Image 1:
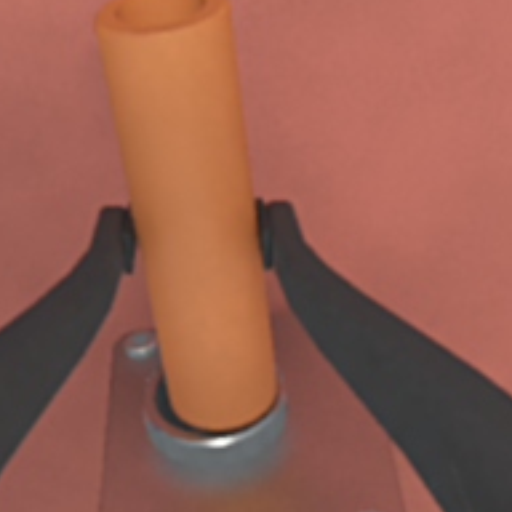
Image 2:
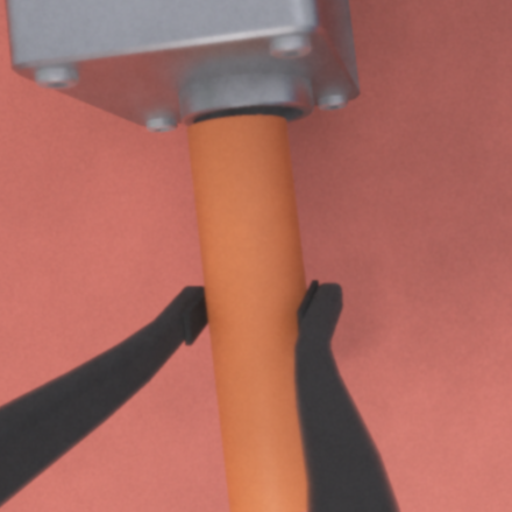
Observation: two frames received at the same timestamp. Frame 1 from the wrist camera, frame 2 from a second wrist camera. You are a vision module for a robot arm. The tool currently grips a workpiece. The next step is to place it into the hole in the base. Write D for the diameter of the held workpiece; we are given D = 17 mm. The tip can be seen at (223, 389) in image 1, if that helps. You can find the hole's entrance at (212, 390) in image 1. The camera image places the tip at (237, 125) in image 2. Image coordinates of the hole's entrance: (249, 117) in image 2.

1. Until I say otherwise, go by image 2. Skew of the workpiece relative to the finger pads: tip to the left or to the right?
left
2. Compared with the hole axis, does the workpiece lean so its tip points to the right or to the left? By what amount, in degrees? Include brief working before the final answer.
Tip at (237, 125)
50 mm back along its center line: (271, 415)
If it were straight, that would be at (270, 415)
The difference has a component of 0.8 px to the right
At about 6.01 px/mm, that's 0.8 / 6.01 = 0.1 mm
Its rear end leans asin(0.1 / 50) = 0° that way
Answer: 0 deg
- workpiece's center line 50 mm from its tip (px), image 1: (177, 112)
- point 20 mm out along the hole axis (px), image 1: (195, 293)
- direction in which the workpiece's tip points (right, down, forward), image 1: [0.12, 0.82, 0.55]
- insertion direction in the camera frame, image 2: [-0.13, -0.99, 0.06]
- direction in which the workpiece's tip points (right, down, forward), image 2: [-0.13, -0.99, 0.06]
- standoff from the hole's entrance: 1.3 mm
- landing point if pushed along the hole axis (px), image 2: (236, 117)
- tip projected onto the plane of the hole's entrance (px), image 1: (224, 395)
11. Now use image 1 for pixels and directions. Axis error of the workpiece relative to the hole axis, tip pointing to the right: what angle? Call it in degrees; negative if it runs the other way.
0
